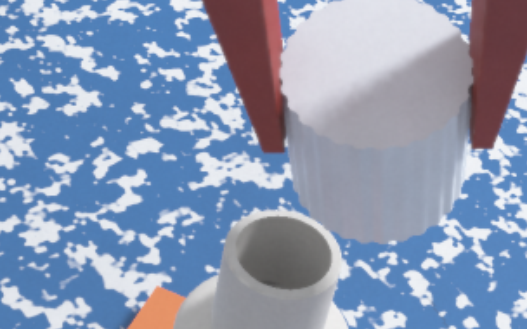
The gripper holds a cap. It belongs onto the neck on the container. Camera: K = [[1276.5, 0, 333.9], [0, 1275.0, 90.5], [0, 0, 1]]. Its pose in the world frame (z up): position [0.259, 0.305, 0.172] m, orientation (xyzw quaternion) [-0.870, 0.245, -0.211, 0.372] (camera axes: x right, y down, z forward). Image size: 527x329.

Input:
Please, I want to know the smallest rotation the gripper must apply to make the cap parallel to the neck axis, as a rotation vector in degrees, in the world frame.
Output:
[-4, 19, 0]

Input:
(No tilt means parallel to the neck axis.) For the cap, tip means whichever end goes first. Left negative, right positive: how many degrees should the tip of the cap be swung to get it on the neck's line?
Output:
-10°

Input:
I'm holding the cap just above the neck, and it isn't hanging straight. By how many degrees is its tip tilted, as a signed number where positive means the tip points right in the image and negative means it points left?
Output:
10°

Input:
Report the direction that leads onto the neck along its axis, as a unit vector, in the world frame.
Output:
[0.00, 0.00, -1.00]

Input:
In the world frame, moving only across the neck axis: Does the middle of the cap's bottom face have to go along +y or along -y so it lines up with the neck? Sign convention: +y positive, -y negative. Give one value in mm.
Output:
4.1

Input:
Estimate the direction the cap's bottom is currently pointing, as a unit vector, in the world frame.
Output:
[0.32, 0.07, -0.94]

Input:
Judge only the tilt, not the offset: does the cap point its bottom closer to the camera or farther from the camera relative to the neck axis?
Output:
Farther

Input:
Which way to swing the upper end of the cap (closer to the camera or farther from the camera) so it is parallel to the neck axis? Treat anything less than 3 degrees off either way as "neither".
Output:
Farther

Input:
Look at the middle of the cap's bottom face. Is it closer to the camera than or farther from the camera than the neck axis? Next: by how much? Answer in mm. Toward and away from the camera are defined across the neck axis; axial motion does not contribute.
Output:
3.2 mm farther
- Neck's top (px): [283, 251]
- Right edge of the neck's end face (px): [341, 267]
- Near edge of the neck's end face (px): [271, 295]
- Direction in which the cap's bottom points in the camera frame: [0.04, 0.58, 0.82]
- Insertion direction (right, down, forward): [-0.18, 0.75, 0.63]
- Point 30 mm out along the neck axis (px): [326, 71]
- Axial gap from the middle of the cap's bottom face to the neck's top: 15.2 mm
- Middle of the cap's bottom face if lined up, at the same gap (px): [304, 166]
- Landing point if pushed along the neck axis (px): [353, 251]
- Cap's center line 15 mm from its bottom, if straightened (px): [405, 73]
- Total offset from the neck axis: 9.1 mm
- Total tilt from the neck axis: 19 degrees
